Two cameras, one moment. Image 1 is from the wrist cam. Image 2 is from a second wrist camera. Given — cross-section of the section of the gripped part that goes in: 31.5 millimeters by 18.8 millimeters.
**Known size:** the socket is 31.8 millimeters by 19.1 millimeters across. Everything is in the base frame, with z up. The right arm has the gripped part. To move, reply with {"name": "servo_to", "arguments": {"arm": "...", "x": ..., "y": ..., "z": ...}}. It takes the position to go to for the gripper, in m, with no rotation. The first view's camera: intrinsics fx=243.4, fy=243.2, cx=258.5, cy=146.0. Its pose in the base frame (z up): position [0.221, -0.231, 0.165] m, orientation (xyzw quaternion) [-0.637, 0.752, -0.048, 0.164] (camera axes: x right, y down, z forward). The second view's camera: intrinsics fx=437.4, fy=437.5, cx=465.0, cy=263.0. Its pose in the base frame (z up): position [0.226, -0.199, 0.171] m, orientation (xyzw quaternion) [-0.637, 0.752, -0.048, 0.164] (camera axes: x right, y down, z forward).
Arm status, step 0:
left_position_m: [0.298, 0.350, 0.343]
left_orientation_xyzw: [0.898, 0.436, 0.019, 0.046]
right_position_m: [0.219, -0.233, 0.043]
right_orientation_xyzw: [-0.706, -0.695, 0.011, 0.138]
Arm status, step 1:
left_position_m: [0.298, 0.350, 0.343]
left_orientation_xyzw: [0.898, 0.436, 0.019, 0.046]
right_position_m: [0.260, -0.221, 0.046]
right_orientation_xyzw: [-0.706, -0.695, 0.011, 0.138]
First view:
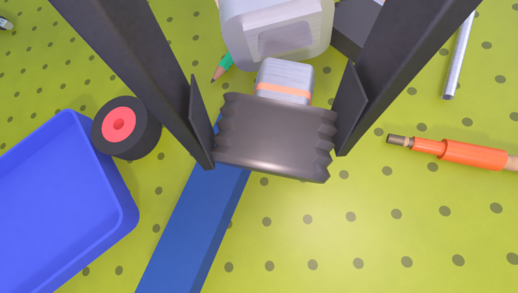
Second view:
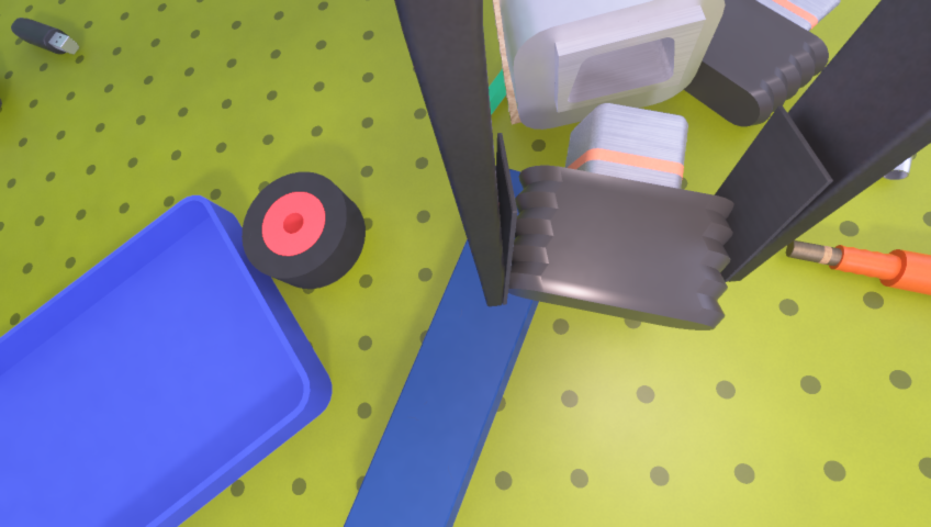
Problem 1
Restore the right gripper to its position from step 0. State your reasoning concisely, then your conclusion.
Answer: Now at [0.260, -0.221, 0.046]
Move by [-0.041, -0.012, -0.003]
x: 0.260 - 0.041 = 0.219
y: -0.221 - 0.012 = -0.233
z: 0.046 - 0.003 = 0.043
Answer: {"name": "servo_to", "arguments": {"arm": "right", "x": 0.219, "y": -0.233, "z": 0.043}}

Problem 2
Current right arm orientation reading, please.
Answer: [-0.706, -0.695, 0.011, 0.138]

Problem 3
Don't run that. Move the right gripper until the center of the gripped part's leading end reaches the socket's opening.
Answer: {"name": "servo_to", "arguments": {"arm": "right", "x": 0.277, "y": -0.222, "z": 0.048}}
